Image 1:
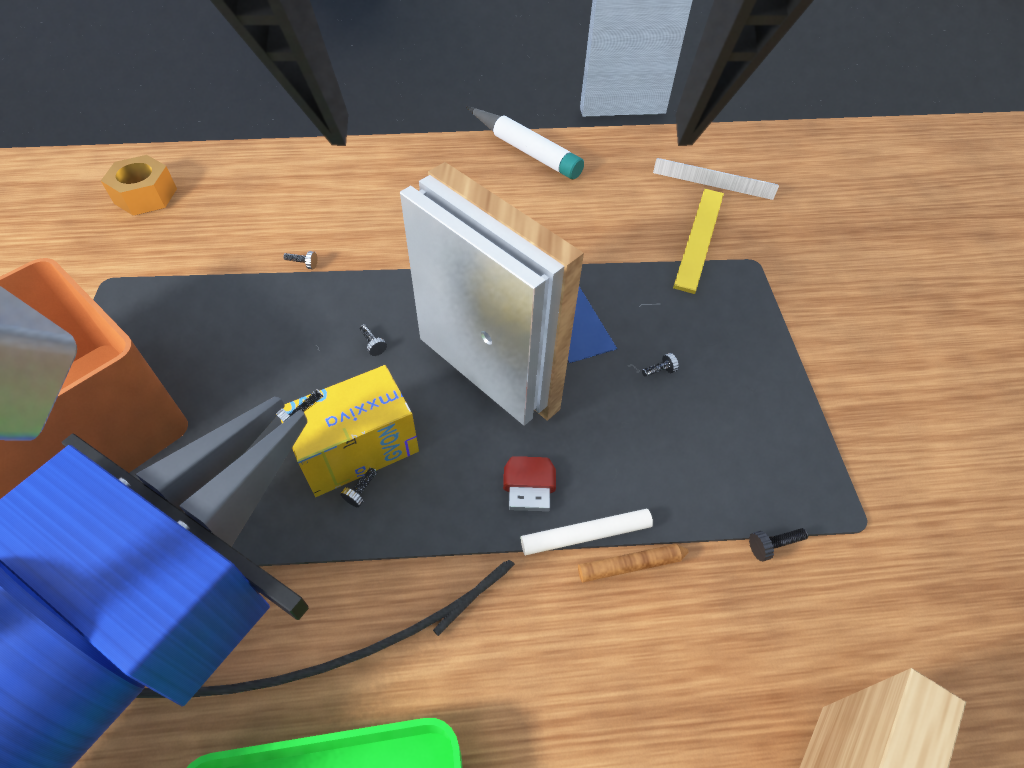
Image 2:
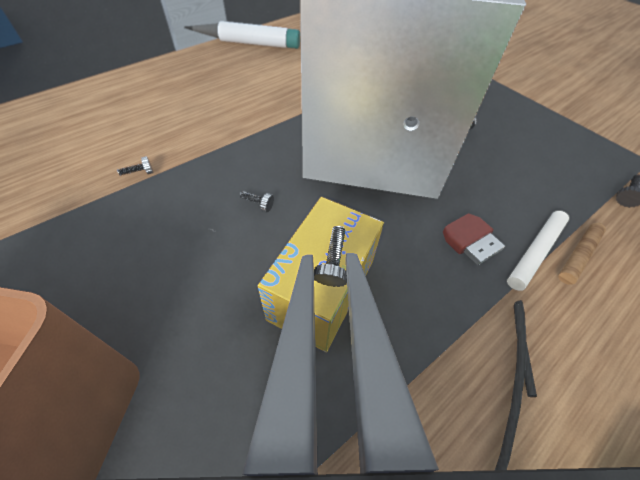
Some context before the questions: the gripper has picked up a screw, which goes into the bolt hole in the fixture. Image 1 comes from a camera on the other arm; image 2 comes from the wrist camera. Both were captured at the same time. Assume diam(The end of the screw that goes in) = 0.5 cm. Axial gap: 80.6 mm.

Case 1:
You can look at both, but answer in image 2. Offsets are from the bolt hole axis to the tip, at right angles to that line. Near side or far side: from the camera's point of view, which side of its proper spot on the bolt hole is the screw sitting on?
Near side
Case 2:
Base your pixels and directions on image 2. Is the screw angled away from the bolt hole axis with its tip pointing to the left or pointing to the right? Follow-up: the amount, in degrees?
0°
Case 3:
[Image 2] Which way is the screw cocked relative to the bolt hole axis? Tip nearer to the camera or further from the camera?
nearer
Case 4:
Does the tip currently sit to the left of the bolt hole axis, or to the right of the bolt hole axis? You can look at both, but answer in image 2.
left
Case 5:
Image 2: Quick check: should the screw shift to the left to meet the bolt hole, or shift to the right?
It should shift to the right.
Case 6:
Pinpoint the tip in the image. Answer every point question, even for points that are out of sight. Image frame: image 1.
(320, 392)
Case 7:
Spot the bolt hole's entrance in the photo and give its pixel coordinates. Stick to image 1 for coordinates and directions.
(486, 337)
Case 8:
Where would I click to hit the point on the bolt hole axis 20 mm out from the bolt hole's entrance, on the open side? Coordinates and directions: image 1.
(457, 359)
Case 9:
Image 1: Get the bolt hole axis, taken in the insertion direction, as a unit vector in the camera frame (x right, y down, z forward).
[0.70, -0.57, 0.43]
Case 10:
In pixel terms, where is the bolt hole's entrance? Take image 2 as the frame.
(411, 123)
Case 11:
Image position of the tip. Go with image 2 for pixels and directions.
(339, 228)
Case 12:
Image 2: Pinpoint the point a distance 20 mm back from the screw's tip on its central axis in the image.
(329, 279)
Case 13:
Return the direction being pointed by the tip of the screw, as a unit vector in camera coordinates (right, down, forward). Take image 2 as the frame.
[0.19, -0.88, 0.45]
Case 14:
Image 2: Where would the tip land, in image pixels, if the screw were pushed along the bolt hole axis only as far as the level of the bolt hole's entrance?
(363, 105)
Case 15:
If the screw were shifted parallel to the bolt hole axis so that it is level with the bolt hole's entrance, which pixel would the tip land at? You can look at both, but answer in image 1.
(451, 302)
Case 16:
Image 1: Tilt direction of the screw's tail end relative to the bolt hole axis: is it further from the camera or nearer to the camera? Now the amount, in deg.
further, 8°
